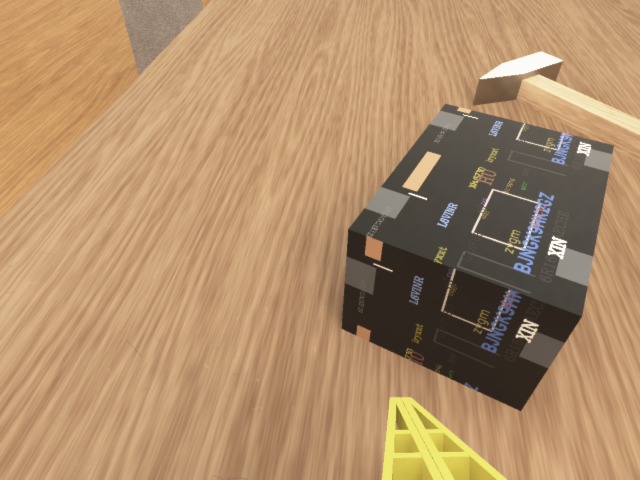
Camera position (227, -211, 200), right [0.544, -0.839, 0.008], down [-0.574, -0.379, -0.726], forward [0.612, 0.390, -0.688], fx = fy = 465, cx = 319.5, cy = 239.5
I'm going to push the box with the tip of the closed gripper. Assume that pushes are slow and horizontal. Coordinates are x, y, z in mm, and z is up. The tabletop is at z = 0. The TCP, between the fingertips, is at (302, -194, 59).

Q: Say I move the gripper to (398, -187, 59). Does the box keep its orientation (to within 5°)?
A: Yes.
